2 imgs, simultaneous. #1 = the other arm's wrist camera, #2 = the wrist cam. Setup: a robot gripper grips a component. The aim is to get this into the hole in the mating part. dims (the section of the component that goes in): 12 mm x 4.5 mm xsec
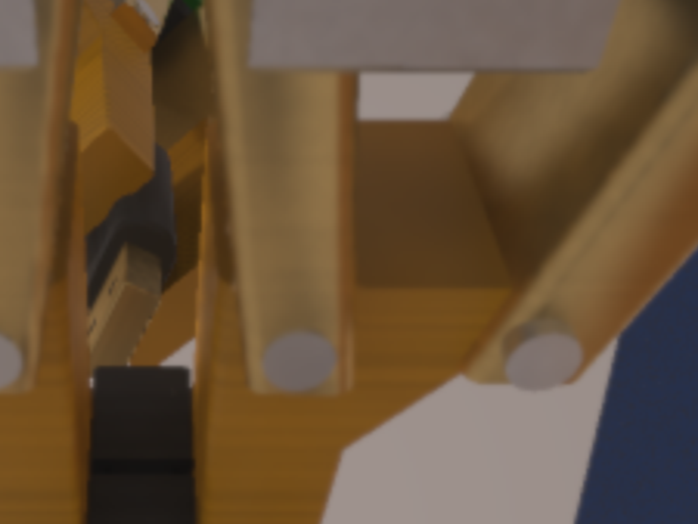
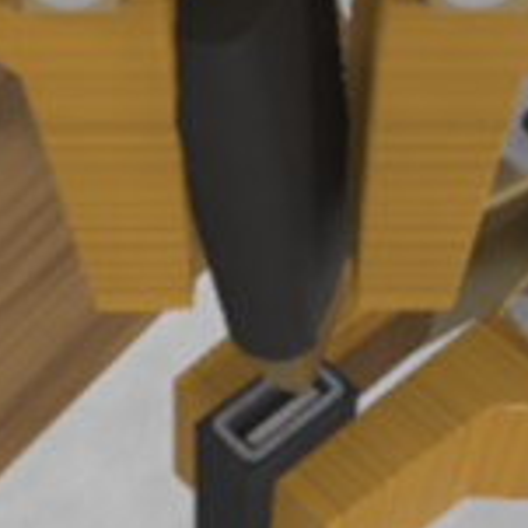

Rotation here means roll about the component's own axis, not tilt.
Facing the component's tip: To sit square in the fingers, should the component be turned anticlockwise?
no
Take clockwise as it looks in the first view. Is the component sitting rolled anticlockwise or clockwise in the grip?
anticlockwise
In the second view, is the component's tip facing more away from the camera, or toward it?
away
